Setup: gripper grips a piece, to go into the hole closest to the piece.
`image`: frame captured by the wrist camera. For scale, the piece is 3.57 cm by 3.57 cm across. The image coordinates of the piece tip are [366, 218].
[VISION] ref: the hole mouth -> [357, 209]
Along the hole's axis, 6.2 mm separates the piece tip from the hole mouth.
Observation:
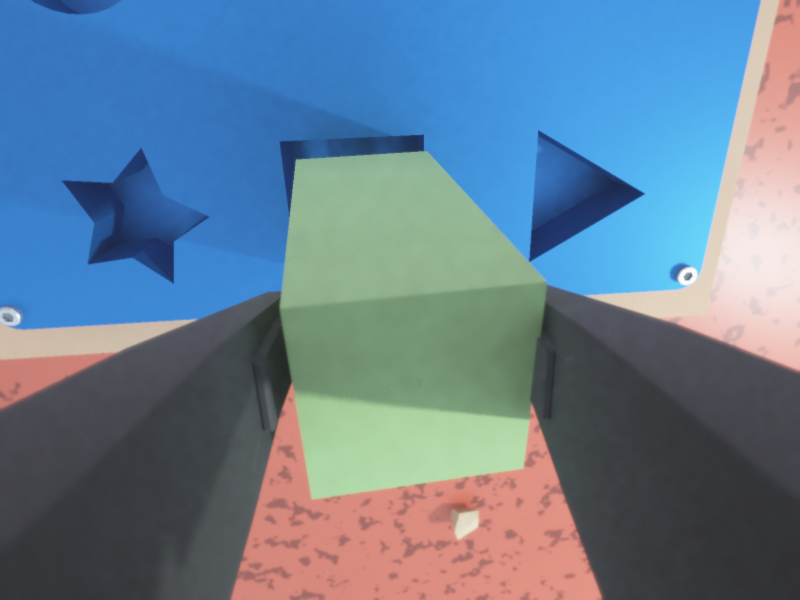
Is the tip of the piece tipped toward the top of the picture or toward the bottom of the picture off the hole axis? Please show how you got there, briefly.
Tip at [366, 218]
50 mm back along its center line: [390, 300]
If it were straight, that would be at [367, 282]
The difference has a component of 19.9 px toward the bottom of the picture
At about 4.62 px/mm, that's 19.9 / 4.62 = 4.3 mm
Its tail end leans asin(4.3 / 50) = 5° that way, so its tip points toward the top of the picture
Answer: Up
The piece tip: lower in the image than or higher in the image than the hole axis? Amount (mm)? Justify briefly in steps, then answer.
Tip at [366, 218], hole at [357, 209]
Gap along the axis ≈ 6.2 mm
Pushed straight in, it lands at [366, 212]
Its miss has a component of 3.8 px toward the bottom of the picture
Scale that way ≈ 3.3 px/mm
Offset = 3.8 / 3.3 = 1.2 mm
Answer: 1.2 mm lower
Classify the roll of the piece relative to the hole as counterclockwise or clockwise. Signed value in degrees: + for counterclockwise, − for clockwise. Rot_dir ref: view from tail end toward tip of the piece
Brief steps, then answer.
Across its tip, its midline runs from [304, 223] to [427, 213]
Matched to the hole, that would run from [304, 223] to [427, 213]
So it's rolled about 0°
Answer: 0
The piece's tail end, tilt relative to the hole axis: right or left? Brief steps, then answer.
Tip at [366, 218]
50 mm back along its center line: [390, 300]
If it were straight, that would be at [367, 282]
The difference has a component of 23.1 px right
At about 5.01 px/mm, that's 23.1 / 5.01 = 4.6 mm
Its tail end leans asin(4.6 / 50) = 5° that way, so its tip points left
Answer: Right
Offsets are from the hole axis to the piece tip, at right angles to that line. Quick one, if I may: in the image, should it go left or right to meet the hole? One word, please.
left
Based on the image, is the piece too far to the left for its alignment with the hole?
No
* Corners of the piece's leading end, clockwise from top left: [295, 159], [427, 151], [427, 268], [311, 279]
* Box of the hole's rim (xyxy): [279, 134, 426, 276]
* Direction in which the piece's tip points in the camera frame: [-0.15, -0.48, 0.87]
